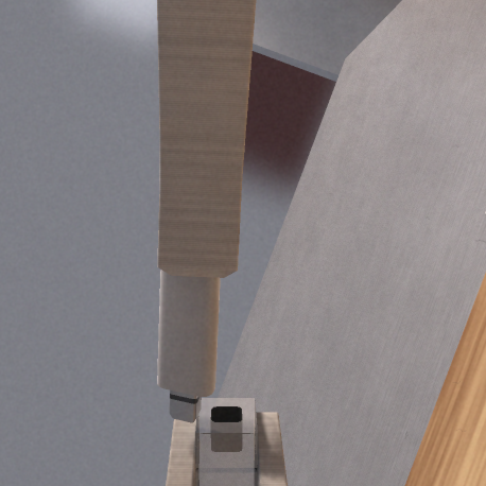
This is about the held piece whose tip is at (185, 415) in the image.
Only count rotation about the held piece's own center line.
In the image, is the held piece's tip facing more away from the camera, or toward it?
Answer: Away
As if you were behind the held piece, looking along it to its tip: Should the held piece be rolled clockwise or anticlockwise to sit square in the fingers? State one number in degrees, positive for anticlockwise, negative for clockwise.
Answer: 15
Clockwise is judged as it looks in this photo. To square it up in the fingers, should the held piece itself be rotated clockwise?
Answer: No
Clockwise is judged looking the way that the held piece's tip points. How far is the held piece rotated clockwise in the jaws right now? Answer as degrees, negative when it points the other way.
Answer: 15
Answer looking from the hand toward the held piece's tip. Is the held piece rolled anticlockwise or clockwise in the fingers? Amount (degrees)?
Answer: 15 degrees clockwise
